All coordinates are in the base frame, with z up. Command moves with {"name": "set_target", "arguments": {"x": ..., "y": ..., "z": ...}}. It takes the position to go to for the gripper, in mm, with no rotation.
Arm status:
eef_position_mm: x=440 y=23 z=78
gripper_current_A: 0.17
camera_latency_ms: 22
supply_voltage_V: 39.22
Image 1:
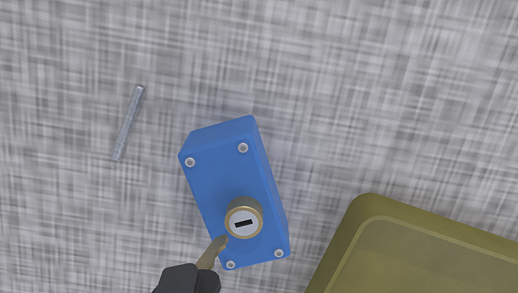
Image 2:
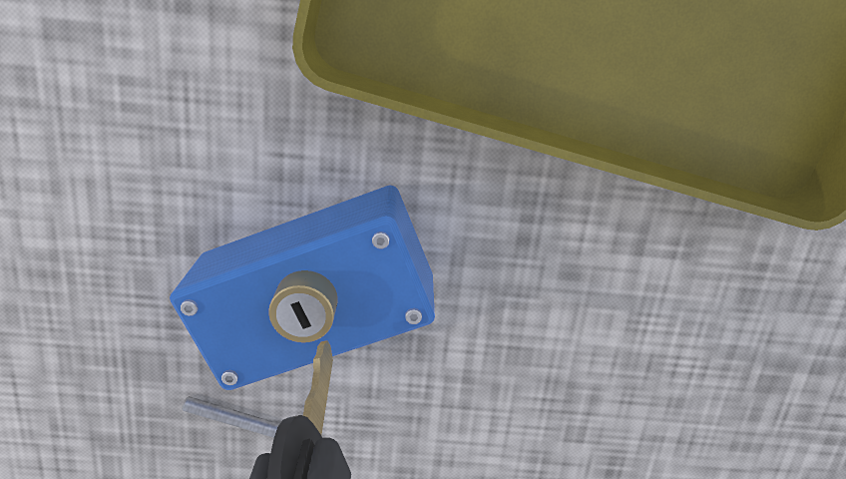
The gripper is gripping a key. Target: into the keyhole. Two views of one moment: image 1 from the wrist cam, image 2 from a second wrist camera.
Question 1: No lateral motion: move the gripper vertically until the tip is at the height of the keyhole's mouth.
{"name": "set_target", "arguments": {"x": 440, "y": 23, "z": 76}}
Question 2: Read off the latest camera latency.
22 ms
